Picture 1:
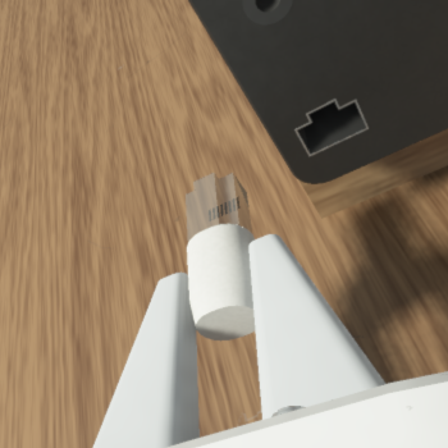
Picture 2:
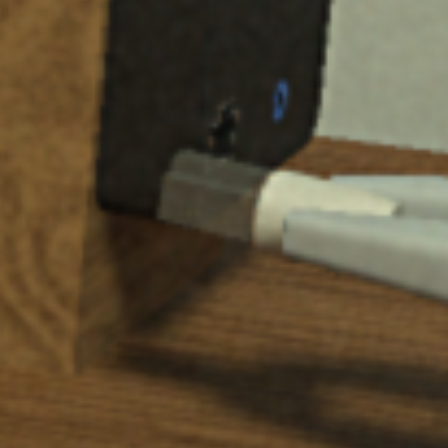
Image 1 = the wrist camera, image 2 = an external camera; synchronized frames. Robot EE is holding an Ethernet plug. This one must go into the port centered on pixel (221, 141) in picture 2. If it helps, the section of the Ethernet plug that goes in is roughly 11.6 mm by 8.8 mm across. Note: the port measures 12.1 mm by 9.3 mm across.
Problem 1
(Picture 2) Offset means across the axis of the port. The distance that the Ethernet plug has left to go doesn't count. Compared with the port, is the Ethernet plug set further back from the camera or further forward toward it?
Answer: Further forward
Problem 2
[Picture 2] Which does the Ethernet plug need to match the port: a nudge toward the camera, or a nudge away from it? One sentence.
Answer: It needs a nudge away from the camera.
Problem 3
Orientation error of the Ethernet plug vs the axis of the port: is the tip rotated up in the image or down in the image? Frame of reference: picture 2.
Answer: Up
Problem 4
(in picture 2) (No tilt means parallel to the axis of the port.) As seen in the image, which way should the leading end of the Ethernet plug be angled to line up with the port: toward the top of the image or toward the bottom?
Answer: bottom
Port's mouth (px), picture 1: (331, 129)
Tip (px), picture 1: (216, 192)
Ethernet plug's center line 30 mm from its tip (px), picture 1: (226, 305)
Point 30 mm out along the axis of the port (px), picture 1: (362, 235)
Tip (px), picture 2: (173, 188)
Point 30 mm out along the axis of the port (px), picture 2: (404, 174)
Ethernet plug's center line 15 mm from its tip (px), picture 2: (267, 211)
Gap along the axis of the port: 1.6 mm
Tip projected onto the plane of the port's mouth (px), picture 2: (163, 186)
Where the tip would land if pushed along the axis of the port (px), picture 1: (215, 187)
